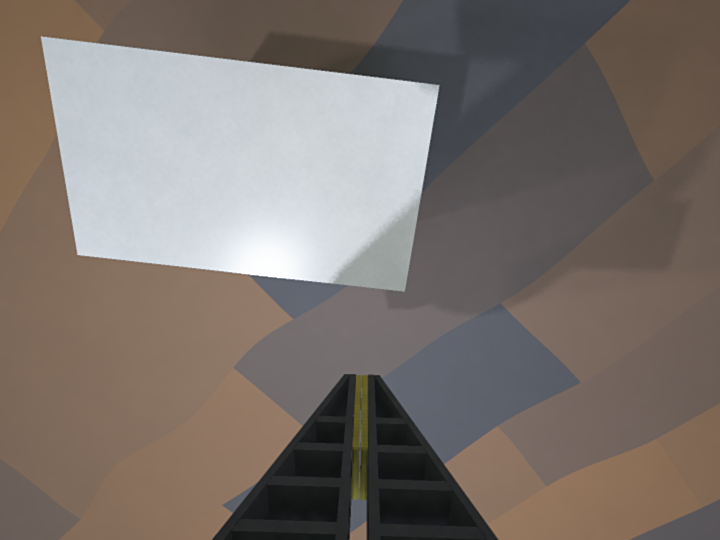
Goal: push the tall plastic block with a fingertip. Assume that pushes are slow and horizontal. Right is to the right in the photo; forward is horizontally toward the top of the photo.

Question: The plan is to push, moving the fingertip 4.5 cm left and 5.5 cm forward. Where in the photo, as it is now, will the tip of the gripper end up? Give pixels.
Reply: (158, 189)

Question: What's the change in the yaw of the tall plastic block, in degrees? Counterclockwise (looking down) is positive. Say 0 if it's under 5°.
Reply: -26

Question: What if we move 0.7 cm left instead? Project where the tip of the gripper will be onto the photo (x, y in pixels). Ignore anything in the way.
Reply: (335, 395)

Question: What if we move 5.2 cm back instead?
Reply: (361, 529)

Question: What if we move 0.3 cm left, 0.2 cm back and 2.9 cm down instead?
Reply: (354, 345)
